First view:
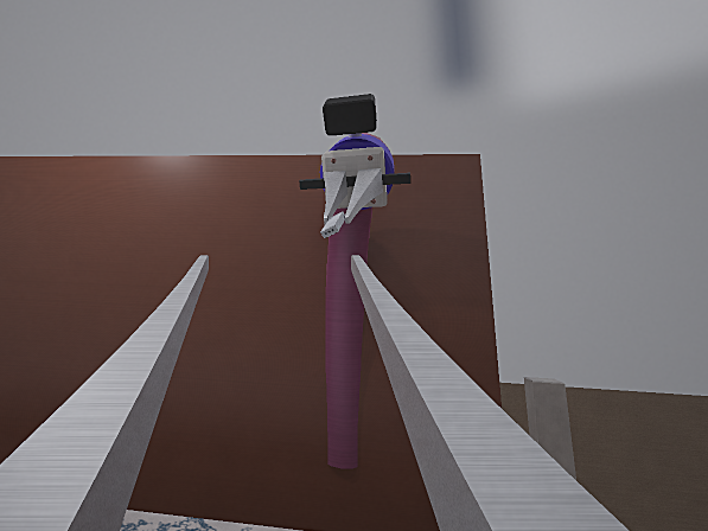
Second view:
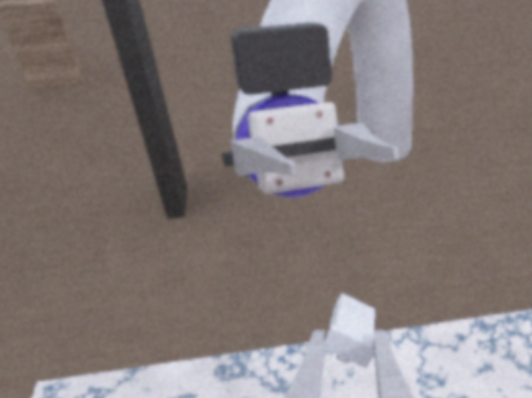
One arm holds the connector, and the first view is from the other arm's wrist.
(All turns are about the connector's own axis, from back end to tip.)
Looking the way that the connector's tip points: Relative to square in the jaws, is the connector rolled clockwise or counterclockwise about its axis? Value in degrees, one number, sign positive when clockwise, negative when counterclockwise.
25.9
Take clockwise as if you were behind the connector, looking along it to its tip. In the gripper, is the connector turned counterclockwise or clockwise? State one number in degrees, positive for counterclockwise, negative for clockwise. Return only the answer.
-25.9
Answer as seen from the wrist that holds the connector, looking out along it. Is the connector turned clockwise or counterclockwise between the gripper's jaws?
Clockwise
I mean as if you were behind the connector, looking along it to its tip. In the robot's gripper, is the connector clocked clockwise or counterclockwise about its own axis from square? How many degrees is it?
Clockwise, 25.9°
